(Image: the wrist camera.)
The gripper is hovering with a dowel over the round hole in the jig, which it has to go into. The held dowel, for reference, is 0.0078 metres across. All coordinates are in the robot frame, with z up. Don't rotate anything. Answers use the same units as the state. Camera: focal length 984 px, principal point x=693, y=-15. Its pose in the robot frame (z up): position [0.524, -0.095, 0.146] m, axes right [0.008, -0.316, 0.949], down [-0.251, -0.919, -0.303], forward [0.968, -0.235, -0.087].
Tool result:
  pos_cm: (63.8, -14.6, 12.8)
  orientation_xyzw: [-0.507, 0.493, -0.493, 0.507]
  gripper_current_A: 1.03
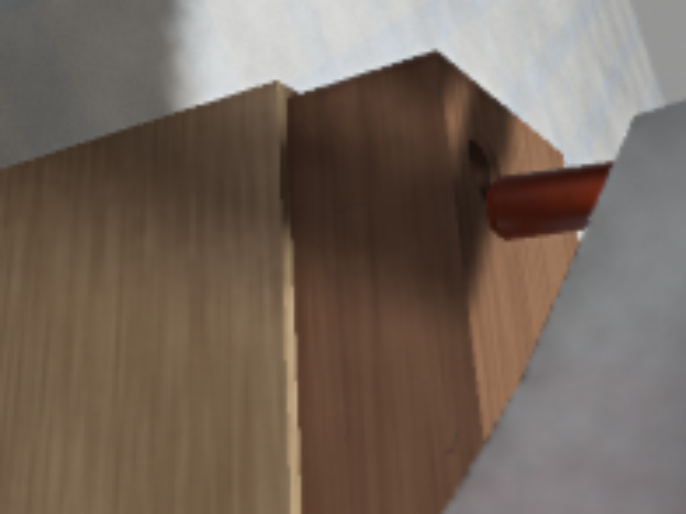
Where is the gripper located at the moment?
(63.8, -14.6, 12.8)
